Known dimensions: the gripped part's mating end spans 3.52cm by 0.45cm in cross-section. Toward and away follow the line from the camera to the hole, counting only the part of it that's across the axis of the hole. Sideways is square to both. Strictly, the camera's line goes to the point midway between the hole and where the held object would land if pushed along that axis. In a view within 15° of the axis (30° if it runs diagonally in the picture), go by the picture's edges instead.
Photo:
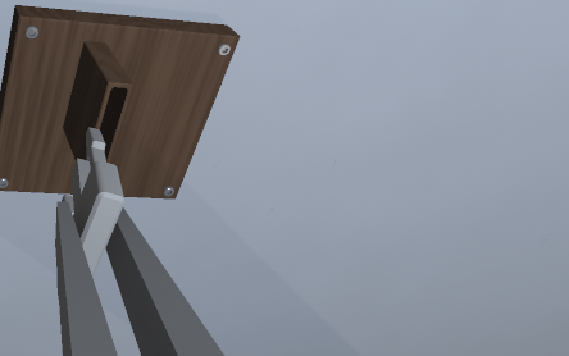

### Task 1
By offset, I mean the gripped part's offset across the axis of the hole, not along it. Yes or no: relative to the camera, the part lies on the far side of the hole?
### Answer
Yes
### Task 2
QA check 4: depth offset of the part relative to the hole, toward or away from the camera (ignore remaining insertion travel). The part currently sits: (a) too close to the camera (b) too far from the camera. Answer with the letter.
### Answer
b
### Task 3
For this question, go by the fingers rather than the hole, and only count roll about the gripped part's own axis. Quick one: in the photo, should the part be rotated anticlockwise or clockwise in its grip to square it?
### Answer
It should be rotated anticlockwise in its grip.
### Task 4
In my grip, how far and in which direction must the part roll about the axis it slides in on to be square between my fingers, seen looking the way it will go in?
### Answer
15° counterclockwise
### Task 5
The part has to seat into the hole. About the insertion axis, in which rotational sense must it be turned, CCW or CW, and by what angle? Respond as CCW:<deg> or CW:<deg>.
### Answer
CCW:6
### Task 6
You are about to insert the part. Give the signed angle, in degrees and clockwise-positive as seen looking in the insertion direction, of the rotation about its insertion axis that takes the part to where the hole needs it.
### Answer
-6°
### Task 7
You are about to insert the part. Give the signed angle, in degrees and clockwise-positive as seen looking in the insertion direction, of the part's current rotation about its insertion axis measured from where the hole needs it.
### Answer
+6°
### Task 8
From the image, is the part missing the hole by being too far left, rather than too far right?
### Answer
Yes
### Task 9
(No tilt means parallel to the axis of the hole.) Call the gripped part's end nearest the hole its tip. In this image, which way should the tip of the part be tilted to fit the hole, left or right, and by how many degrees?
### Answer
Left, 7 degrees
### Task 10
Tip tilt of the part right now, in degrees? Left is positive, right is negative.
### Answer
-7°
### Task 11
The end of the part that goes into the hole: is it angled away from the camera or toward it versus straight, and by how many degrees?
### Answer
Away from the camera, 12°
